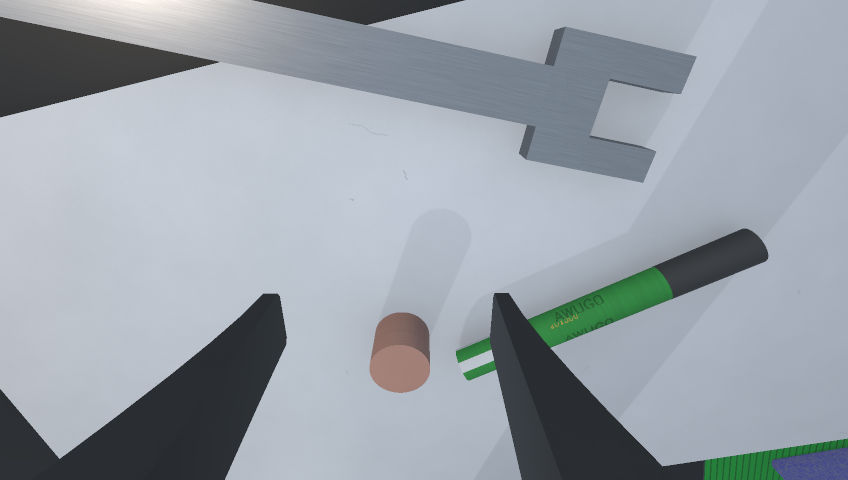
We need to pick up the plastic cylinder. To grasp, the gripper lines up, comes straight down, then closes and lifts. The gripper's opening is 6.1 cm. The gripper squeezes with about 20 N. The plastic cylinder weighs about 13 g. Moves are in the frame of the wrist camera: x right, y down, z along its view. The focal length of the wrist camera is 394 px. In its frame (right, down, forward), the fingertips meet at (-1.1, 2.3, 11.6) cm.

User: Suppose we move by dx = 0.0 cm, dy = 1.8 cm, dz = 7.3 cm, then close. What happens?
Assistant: It's held firmly, and lifts cleanly.

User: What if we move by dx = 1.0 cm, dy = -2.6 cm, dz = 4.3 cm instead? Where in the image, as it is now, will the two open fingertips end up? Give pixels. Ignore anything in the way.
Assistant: (346, 230) and (497, 230)

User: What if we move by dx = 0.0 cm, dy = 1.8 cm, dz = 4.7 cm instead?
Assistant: (324, 339) and (472, 339)

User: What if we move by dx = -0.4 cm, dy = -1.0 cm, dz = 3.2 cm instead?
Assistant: (302, 274) and (465, 274)

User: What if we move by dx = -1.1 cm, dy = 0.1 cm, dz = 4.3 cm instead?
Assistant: (294, 298) and (446, 297)

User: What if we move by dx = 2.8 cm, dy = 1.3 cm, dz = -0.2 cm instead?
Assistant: (376, 365) and (588, 364)

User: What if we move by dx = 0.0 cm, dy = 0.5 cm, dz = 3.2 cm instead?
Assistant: (313, 314) and (477, 314)
